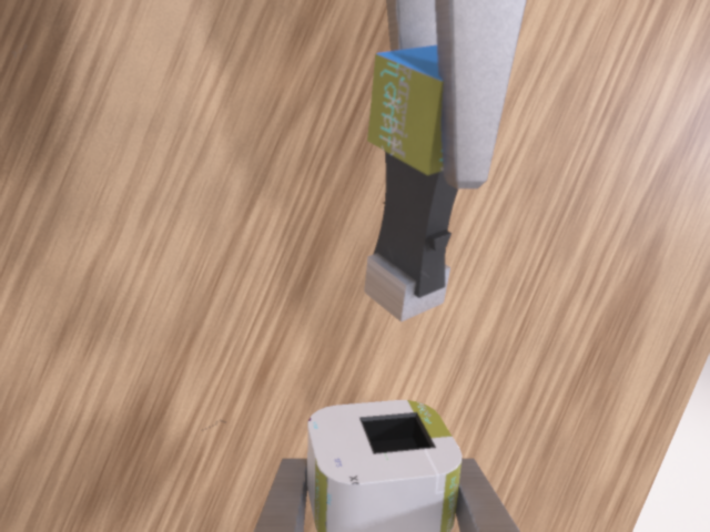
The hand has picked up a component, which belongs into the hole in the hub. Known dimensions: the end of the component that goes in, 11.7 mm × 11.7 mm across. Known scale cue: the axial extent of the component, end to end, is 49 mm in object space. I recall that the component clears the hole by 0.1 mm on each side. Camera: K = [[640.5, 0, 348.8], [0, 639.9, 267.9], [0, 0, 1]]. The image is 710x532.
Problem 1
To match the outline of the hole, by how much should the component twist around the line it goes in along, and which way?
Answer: Clockwise, 26°.
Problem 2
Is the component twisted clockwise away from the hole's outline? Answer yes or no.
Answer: No
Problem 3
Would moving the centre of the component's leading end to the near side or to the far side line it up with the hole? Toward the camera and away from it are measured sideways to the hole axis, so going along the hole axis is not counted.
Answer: Near side
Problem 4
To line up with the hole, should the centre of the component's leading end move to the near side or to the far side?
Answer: Near side
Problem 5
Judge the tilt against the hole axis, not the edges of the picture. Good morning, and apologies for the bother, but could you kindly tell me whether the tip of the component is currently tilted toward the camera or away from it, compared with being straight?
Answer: Away
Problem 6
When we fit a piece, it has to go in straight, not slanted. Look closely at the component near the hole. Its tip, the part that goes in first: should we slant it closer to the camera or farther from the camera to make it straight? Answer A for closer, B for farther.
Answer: A
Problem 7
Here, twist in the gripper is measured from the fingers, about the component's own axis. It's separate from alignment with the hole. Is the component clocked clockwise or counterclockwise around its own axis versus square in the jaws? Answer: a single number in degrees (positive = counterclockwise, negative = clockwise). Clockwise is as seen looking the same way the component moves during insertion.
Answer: 26
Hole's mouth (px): (396, 432)
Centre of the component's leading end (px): (403, 298)
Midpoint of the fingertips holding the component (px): (437, 174)
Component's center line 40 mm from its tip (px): (431, 112)
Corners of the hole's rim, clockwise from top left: (362, 418), (415, 413), (432, 446), (375, 452)
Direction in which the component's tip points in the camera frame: [-0.07, 0.83, 0.55]
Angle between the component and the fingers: 17 degrees
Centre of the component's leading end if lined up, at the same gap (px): (404, 314)
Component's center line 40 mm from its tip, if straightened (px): (416, 100)
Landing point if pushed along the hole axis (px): (396, 411)
